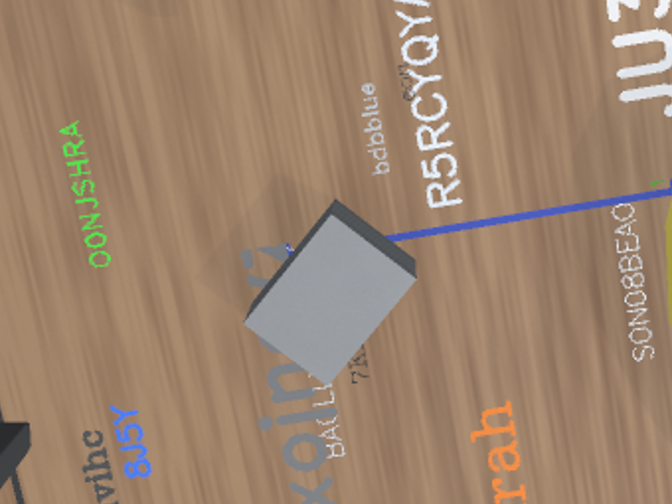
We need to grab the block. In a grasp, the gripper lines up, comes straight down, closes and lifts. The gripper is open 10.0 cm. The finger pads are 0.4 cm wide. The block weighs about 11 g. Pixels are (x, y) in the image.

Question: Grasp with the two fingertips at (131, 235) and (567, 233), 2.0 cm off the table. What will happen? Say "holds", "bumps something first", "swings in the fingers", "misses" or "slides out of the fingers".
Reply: misses
